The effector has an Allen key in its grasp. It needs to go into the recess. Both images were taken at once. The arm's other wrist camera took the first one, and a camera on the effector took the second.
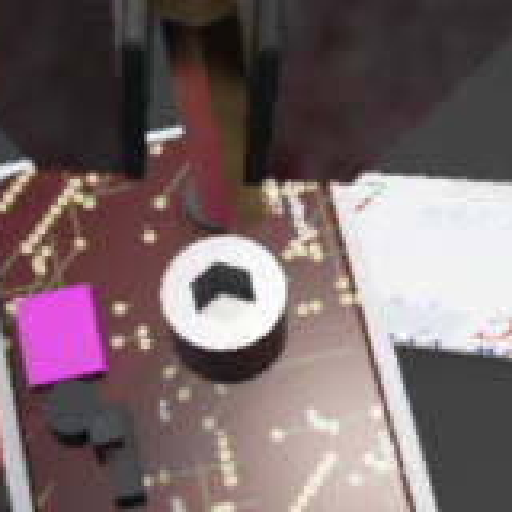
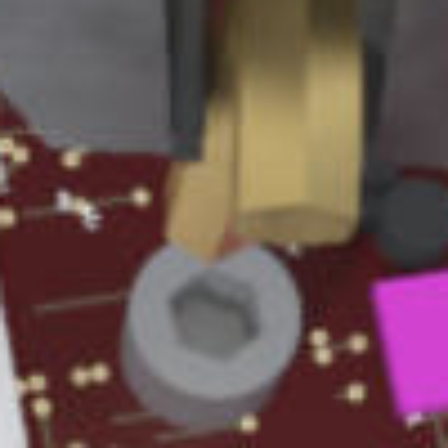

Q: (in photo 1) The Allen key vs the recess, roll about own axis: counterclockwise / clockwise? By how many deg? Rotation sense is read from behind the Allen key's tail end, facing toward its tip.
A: Clockwise, 12 degrees
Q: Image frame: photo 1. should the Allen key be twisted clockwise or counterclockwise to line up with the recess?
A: counterclockwise
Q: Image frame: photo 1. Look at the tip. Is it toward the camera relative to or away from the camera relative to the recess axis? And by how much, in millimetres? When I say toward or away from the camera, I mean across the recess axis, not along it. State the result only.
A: Toward, 0.8 mm
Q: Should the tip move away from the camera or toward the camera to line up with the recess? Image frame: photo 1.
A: Away
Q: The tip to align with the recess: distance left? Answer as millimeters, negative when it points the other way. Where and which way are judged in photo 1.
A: 2.1
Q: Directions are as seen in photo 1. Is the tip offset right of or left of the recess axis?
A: Right
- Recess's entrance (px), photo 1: (223, 291)
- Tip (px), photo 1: (234, 202)
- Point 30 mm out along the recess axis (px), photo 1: (197, 128)
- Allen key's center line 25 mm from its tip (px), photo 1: (206, 40)
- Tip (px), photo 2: (211, 216)
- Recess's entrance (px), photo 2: (215, 314)
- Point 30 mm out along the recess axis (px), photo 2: (270, 161)
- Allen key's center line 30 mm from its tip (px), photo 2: (283, 19)
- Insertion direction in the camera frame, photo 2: [-0.11, 0.25, 0.96]
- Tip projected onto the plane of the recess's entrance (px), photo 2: (182, 305)
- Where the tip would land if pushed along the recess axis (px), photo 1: (246, 296)
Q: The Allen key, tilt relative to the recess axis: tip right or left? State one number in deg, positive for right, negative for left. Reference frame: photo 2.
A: -1
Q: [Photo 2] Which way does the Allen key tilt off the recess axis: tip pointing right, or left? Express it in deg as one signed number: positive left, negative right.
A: 1
